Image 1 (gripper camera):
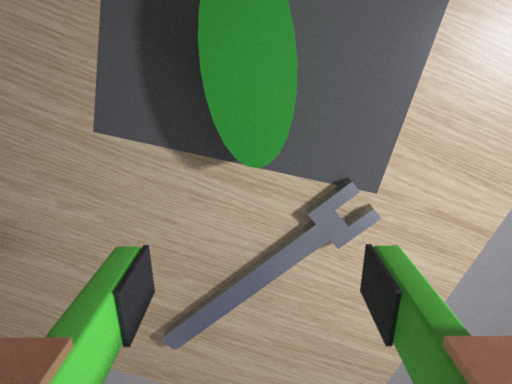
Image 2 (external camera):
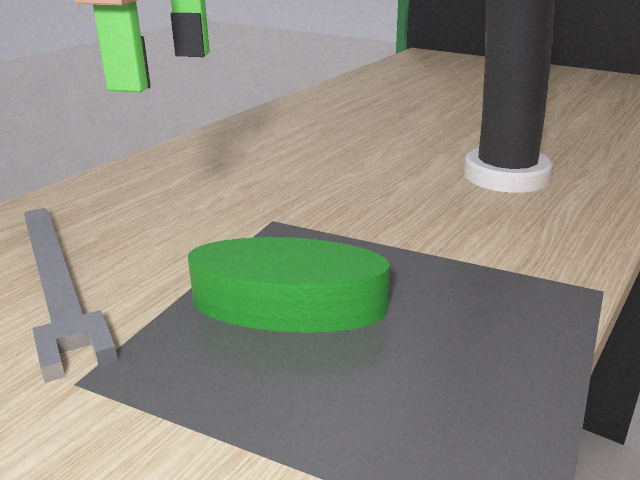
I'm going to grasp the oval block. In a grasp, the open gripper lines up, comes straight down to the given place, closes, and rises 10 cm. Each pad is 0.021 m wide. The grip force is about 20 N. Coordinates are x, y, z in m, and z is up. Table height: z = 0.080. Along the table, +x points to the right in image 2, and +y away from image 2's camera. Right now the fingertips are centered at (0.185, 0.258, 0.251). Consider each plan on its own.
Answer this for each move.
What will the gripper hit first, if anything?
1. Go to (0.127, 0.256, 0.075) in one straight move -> The wrench
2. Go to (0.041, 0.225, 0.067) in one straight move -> The wrench
